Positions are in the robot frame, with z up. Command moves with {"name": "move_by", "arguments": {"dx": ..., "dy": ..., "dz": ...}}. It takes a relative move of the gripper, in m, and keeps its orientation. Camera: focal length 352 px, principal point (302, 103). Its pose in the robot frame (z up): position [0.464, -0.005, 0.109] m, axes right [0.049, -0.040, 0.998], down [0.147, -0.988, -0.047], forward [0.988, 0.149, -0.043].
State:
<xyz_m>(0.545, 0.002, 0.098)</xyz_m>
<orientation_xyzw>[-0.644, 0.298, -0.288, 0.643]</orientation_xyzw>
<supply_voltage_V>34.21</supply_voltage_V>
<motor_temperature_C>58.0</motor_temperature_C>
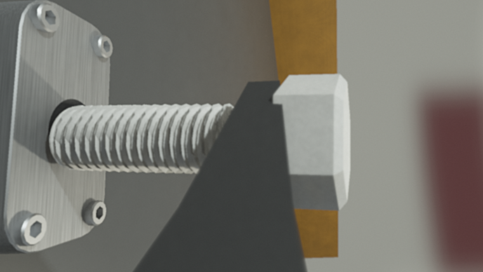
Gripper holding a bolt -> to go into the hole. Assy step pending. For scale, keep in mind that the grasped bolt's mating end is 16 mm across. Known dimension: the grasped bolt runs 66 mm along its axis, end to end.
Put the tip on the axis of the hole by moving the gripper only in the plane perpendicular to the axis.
{"name": "move_by", "arguments": {"dx": 0.003, "dy": 0.002, "dz": 0.000}}
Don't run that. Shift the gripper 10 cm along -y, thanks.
{"name": "move_by", "arguments": {"dx": 0.000, "dy": -0.100, "dz": 0.000}}
